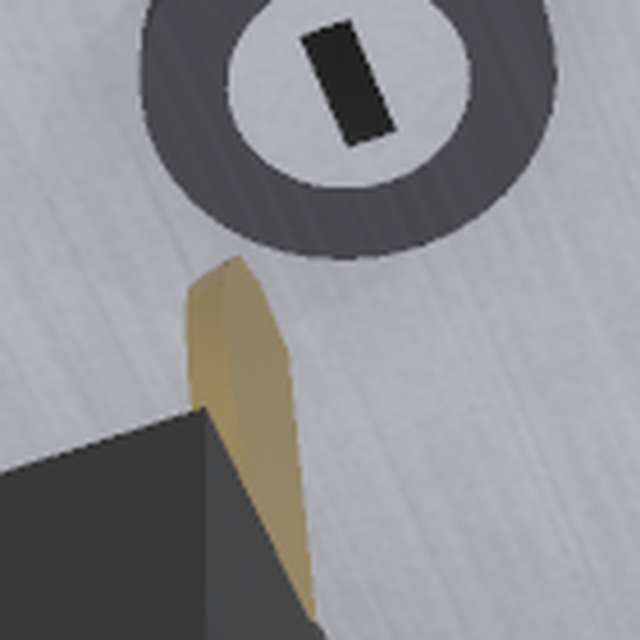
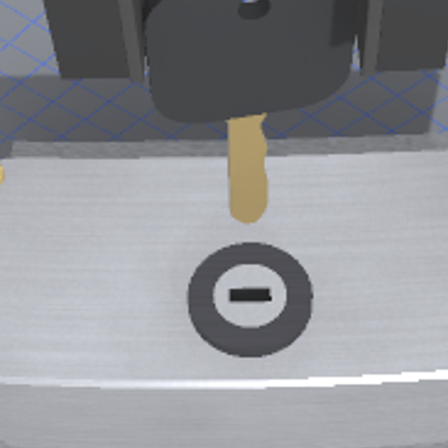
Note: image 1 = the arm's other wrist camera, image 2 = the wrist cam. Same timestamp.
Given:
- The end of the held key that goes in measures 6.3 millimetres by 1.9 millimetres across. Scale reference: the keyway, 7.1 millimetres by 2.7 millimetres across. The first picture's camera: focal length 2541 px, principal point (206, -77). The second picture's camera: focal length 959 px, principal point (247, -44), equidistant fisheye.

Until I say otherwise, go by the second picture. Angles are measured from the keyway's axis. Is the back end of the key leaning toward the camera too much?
Yes
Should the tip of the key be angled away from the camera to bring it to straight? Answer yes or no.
no
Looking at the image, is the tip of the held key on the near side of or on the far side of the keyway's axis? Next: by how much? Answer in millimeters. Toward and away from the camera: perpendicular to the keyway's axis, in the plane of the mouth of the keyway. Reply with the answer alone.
Far side, 6.5 mm
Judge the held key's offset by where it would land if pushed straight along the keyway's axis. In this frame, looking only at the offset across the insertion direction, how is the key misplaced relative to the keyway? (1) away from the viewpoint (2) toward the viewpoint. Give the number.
1
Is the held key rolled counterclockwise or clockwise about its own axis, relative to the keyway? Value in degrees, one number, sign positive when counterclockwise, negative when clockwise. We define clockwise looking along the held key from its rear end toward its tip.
11
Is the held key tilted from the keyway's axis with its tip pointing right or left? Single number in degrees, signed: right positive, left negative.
-1
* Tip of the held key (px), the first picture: (231, 278)
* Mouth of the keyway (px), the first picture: (348, 84)
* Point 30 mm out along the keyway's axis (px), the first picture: (391, 451)
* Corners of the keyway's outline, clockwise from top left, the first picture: (298, 35), (349, 17), (397, 131), (347, 148)
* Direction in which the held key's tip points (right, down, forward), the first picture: [-0.03, -0.41, 0.91]
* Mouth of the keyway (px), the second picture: (250, 295)
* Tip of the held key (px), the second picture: (249, 218)
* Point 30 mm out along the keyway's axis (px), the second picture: (247, 197)
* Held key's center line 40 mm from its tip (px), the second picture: (251, 56)
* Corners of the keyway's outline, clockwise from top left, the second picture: (228, 288), (270, 287), (271, 301), (229, 302)
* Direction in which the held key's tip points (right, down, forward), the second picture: [0.00, 0.73, 0.69]
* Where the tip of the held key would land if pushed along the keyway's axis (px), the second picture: (250, 262)
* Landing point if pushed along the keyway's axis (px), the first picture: (227, 121)
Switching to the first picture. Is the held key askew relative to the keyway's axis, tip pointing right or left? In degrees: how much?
Left, 1 degree
